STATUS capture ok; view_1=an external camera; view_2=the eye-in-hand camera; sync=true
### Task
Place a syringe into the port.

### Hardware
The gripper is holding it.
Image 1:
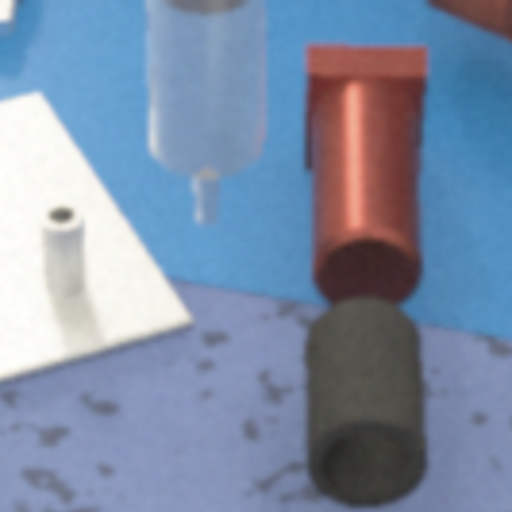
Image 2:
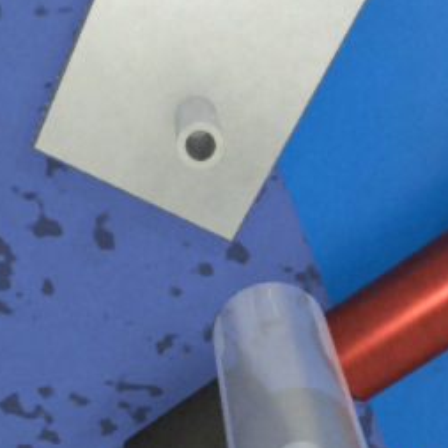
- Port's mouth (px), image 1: (61,215)
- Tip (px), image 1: (207,218)
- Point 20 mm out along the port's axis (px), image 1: (55,115)
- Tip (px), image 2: (260,292)
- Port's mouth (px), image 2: (200,145)
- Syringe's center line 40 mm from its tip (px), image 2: (289,420)
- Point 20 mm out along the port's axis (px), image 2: (208,191)
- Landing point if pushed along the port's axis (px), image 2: (257,280)
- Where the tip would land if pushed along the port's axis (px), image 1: (207,241)
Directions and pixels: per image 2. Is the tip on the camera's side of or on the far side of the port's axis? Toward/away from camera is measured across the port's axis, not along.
Far side
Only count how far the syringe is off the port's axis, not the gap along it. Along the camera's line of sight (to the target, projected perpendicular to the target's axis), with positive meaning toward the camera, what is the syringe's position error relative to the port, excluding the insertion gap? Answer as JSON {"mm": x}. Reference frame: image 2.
{"mm": -25.4}
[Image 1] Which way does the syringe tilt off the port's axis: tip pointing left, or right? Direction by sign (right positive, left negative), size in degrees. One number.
0
